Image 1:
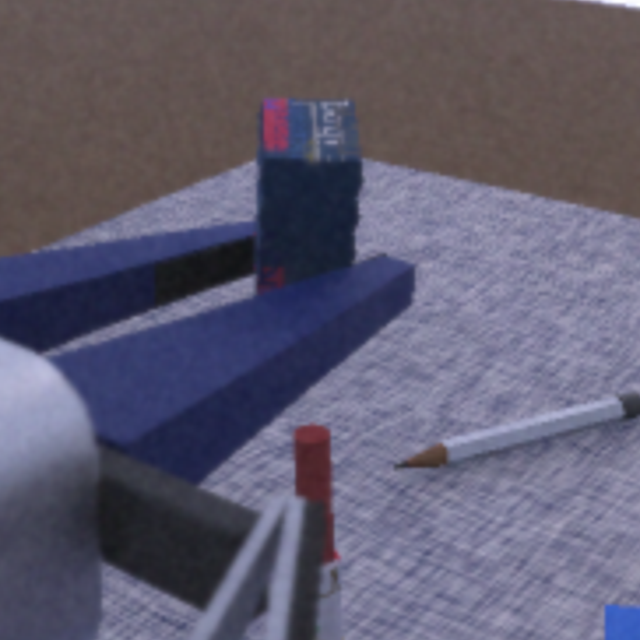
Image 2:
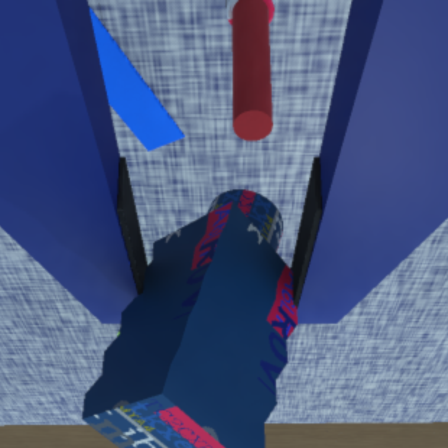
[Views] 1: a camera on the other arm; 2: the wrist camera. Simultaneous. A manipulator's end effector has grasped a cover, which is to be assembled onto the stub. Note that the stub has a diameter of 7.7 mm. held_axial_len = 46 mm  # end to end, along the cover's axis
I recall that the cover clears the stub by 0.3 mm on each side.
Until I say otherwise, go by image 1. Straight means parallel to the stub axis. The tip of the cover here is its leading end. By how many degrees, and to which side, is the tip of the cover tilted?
4.1° to the left
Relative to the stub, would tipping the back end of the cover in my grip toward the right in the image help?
No
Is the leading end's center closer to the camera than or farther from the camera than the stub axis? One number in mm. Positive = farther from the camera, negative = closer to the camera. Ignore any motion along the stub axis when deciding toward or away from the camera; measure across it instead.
-5.4
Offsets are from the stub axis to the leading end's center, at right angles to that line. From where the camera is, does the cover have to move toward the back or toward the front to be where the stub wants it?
back
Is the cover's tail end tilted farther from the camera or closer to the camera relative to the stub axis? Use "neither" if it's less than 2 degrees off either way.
closer
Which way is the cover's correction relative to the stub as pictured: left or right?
Right
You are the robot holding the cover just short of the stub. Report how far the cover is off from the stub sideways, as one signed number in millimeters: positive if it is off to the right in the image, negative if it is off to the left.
-2.0 mm
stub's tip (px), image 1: (311, 433)
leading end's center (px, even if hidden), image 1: (297, 327)
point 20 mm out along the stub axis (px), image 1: (308, 345)
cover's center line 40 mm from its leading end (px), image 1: (308, 157)
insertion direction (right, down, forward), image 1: [-0.02, 0.89, 0.45]
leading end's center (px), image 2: (245, 220)
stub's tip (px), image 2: (252, 126)
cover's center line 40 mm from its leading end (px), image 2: (179, 408)
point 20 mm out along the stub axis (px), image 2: (254, 211)
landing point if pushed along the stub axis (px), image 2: (243, 103)
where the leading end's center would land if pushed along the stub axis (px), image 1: (302, 447)
